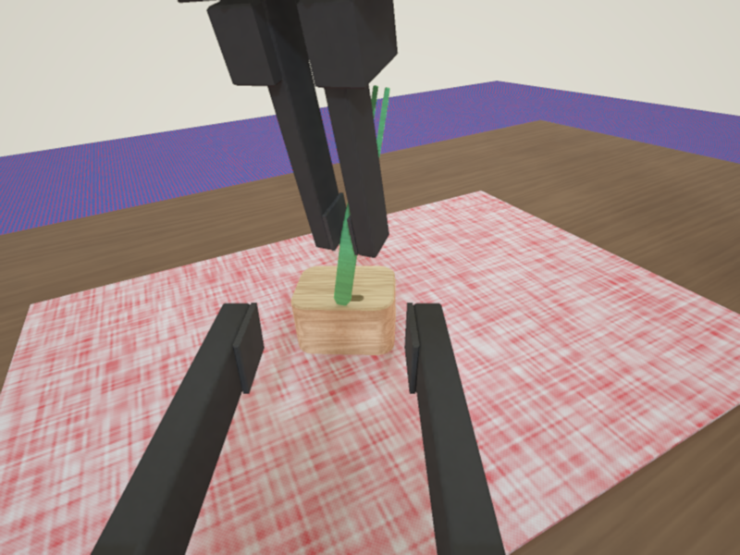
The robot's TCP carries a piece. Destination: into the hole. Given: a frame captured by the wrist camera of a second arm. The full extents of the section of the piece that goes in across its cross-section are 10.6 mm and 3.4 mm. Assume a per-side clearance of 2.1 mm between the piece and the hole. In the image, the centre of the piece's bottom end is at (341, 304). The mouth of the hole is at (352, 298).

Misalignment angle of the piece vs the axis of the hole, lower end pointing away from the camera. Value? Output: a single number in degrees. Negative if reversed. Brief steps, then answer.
If it were straight, the piece would be seen about 54° from end-on
It's seen about 53° from end-on
Its top leans 54 - 53 = 1° towards the camera, so its lower end points away from the camera
Answer: 1

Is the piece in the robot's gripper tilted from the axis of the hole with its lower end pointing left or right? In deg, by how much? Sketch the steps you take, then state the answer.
Lower end at (341, 304)
50 mm back along its center line: (351, 230)
If it were straight, that would be at (333, 229)
The difference has a component of 17.0 px right
At about 1.85 px/mm, that's 17.0 / 1.85 = 9.2 mm
Its top leans asin(9.2 / 50) = 11° that way, so its lower end points left
Answer: Left, 11°

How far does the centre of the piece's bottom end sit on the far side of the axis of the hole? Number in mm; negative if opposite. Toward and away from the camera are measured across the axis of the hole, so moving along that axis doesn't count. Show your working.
Lower end at (341, 304), hole at (352, 298)
Gap along the axis ≈ 0.7 mm
Pushed straight in, it lands at (341, 305)
Its miss has a component of 6.0 px towards the camera
Scale that way ≈ 0.95 px/mm
Offset = 6.0 / 0.95 = 6.3 mm
Answer: -6.3

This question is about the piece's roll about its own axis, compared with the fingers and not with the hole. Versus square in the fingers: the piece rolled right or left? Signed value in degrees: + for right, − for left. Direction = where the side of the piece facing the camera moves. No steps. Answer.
18
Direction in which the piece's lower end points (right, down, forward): [-0.14, 0.83, 0.54]
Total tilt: 11°
